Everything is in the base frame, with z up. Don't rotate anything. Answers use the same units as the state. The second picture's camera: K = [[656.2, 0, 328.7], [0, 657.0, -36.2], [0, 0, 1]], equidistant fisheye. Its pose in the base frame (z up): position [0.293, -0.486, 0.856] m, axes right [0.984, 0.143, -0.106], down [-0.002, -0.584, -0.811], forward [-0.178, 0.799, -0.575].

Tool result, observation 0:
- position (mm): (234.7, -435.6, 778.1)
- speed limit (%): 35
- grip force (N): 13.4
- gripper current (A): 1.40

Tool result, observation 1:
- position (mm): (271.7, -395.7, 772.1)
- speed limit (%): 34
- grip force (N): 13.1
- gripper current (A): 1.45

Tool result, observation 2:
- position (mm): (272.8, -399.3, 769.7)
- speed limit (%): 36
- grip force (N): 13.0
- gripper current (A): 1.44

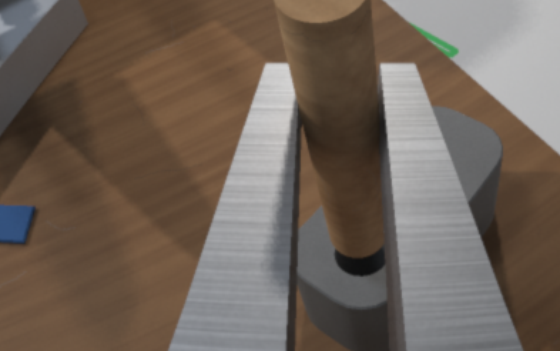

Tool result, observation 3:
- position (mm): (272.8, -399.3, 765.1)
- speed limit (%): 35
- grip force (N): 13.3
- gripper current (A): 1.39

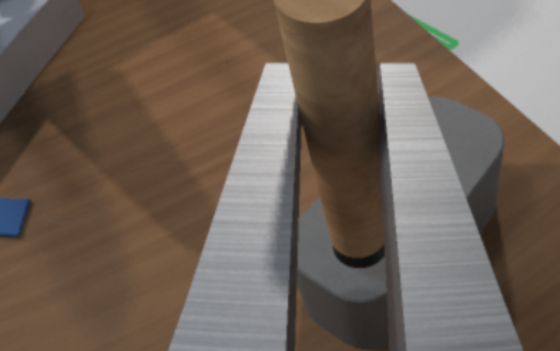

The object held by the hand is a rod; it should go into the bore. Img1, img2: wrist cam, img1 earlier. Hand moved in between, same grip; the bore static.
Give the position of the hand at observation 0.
(234.7, -435.6, 778.1)
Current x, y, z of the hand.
(272.8, -399.3, 765.1)
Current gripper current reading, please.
1.39 A
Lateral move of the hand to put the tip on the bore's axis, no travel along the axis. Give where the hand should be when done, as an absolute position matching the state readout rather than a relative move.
(272.1, -396.0, 765.1)
